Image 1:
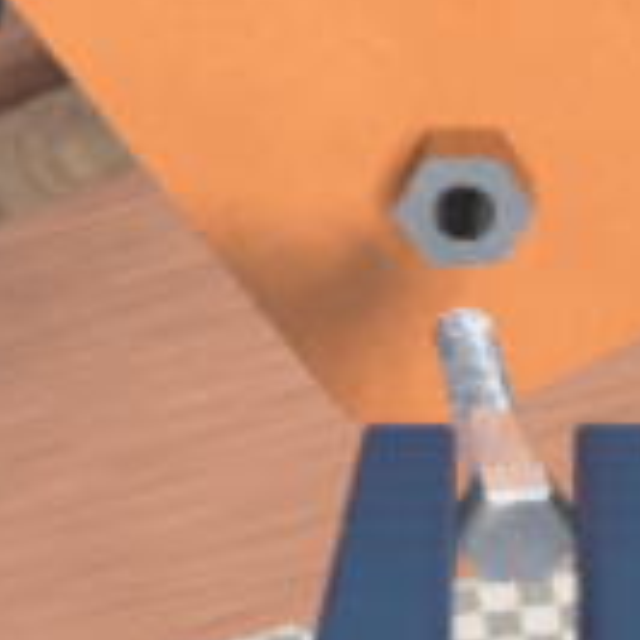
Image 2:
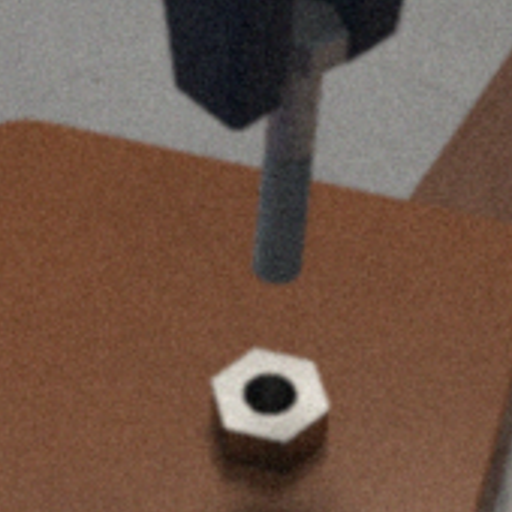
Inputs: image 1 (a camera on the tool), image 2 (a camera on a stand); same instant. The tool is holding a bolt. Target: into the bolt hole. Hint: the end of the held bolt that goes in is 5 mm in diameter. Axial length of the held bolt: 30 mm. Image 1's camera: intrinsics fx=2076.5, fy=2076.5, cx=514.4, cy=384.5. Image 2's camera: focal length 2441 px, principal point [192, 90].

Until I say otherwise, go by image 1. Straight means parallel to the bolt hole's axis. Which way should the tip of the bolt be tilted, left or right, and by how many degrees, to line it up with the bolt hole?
Right, 9 degrees

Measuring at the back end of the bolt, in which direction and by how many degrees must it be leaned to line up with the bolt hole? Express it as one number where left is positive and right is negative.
+9°

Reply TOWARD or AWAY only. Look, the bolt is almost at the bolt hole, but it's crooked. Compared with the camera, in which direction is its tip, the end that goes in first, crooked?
AWAY

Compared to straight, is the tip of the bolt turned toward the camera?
No
